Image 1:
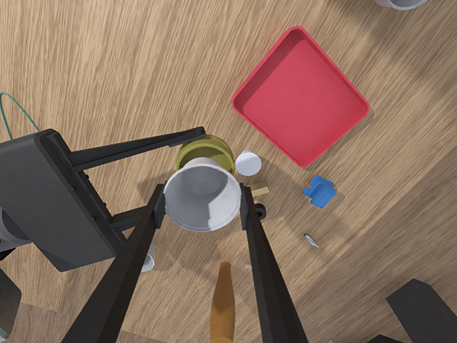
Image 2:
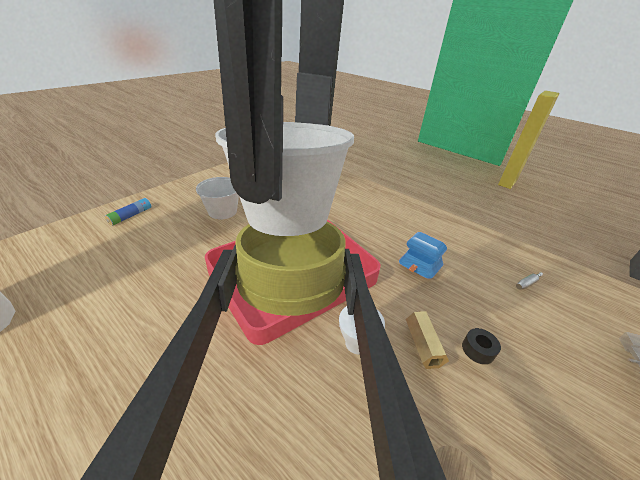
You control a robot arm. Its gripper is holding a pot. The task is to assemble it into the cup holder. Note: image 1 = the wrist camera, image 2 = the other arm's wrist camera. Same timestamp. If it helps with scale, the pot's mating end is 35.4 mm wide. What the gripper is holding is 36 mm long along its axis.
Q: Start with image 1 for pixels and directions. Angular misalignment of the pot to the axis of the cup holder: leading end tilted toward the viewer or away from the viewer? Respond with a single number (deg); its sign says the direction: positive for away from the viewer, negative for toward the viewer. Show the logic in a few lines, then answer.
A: If it were straight, the pot would be seen about 27° from end-on
It's seen about 26° from end-on
Its back end leans 27 - 26 = 1° toward the viewer, so its leading end points away from the viewer
So: 1
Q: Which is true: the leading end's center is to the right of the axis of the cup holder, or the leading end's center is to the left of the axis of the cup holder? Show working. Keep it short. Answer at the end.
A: Leading end at [202, 177], cup holder at [205, 172]
Gap along the axis ≈ 11.9 mm
Pushed straight in, it lands at [202, 171]
Its miss has a component of 2.8 px to the left
Scale that way ≈ 1.15 px/mm
Offset = 2.8 / 1.15 = 2.4 mm
So: left
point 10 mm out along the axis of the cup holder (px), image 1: [205, 177]
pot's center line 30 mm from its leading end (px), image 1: [203, 195]
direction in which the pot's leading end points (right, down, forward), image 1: [-0.11, -0.41, 0.91]
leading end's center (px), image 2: [288, 217]
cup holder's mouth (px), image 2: [291, 237]
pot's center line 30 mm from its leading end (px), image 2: [286, 149]
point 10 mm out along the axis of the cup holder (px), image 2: [291, 218]
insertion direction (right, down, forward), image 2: [-0.05, 0.86, 0.51]
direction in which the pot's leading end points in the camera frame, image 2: [-0.03, 0.87, 0.49]
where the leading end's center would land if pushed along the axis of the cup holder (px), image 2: [288, 239]
